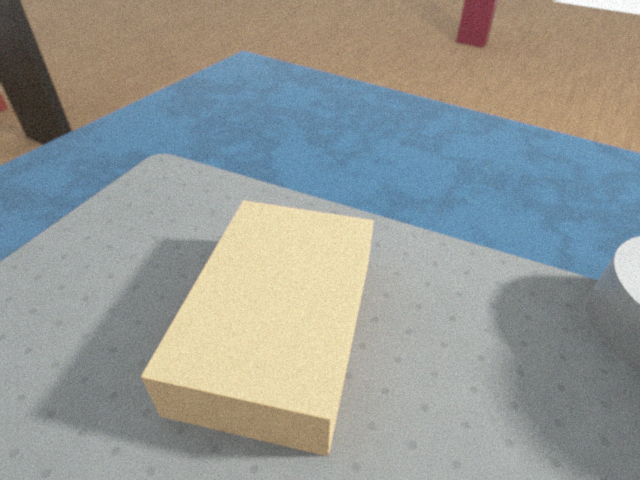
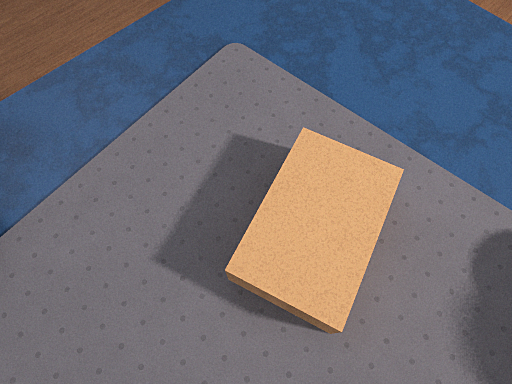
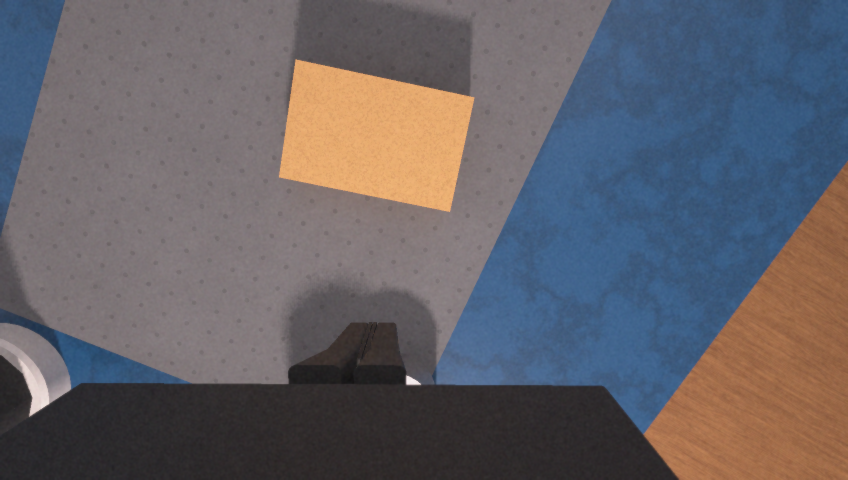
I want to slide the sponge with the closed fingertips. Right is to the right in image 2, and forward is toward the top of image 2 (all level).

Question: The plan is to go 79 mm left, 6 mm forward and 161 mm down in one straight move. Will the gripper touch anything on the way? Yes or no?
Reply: Yes
